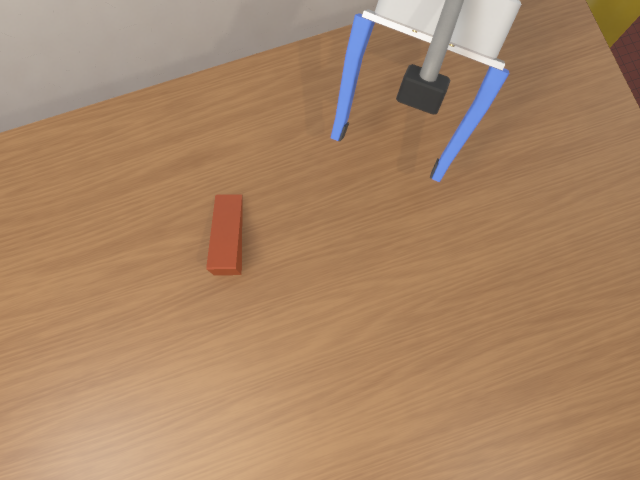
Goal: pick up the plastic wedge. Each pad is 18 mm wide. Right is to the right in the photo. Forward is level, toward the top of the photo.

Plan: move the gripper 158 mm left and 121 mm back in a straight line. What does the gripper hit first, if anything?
Nothing
